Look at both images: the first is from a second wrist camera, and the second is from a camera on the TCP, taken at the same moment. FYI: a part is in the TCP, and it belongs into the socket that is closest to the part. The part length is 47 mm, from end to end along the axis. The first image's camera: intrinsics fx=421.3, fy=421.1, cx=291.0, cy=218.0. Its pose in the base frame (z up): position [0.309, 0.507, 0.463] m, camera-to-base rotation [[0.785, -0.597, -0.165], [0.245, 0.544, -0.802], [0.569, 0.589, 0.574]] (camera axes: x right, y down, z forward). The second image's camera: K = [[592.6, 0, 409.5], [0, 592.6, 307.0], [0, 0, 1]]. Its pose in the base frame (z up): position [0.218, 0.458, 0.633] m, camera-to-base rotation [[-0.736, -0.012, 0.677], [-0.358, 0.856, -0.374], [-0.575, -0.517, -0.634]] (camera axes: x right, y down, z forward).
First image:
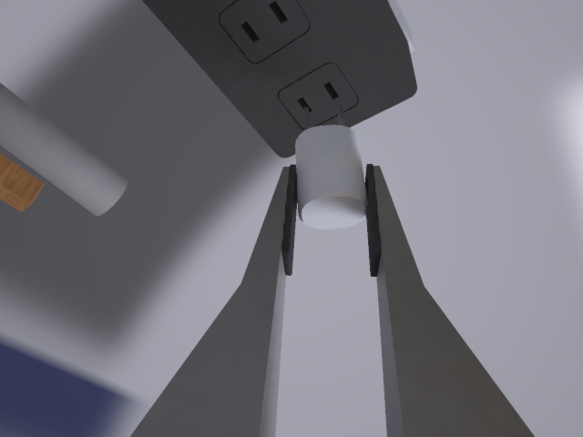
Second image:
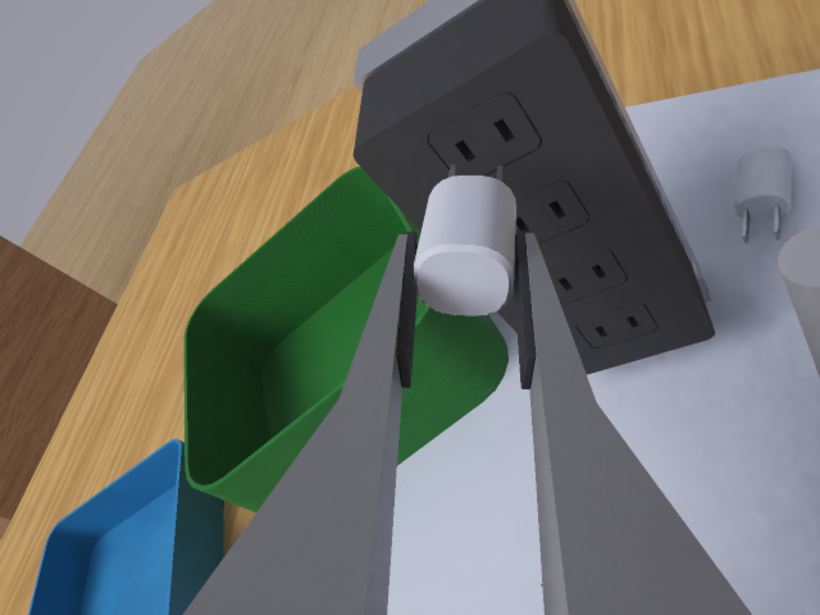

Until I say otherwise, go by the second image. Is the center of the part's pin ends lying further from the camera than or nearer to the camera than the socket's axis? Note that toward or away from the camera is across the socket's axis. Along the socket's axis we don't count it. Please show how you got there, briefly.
The second image: leading end at [476, 174], socket at [484, 141]
The first image: leading end at [323, 111], socket at [317, 98]
Let g be the gap along the axis, d the offset away from the second image's camera, and s the offset to the right in the second image
s ≈ -2.9 mm
In the second image it looks 8.7 mm out along the axis: 0.6 g + 0.8 d + 0.01 s = 8.7
In the first image it looks 4.6 mm out along the axis: 0.53 g - 0.84 d + 0.14 s = 4.6
Solving: g = 12.2 mm, d = 1.7 mm
Answer: further
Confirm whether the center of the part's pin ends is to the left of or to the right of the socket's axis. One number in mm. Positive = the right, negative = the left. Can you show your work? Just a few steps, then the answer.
Leading end at [476, 174], socket at [484, 141]
Gap along the axis ≈ 12.3 mm
Pushed straight in, it lands at [474, 147]
Its miss has a component of 10.1 px to the left
Scale that way ≈ 3.5 px/mm
Offset = 10.1 / 3.5 = 2.9 mm
Answer: -2.9
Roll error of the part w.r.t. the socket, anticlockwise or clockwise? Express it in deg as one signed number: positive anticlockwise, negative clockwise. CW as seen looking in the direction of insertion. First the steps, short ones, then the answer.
Across its leading end, its midline runs from [450, 174] to [502, 175]
Matched to the socket, that would run from [454, 185] to [499, 163]
So it's rolled about 31° clockwise
Answer: -31
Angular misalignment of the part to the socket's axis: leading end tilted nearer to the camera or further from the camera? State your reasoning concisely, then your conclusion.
If it were straight, the part would be seen about 40° from end-on
It's seen about 31° from end-on
Its tail end leans 40 - 31 = 9° nearer to the camera, so its leading end points further from the camera
Answer: further
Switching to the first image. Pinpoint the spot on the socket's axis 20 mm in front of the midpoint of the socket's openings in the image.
[315, 127]
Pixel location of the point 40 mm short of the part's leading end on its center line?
[331, 196]
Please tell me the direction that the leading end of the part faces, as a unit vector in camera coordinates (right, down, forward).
[-0.02, -0.83, 0.55]
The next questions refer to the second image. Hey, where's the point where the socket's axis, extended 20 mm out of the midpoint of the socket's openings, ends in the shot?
[487, 187]
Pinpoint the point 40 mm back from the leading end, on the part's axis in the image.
[464, 265]
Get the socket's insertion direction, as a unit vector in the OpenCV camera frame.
[0.03, -0.79, 0.61]
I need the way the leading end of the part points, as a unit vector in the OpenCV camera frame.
[0.15, -0.68, 0.72]
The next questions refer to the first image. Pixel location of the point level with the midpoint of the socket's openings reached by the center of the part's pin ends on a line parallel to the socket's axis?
[324, 94]
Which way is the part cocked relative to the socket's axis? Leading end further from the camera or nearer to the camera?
nearer
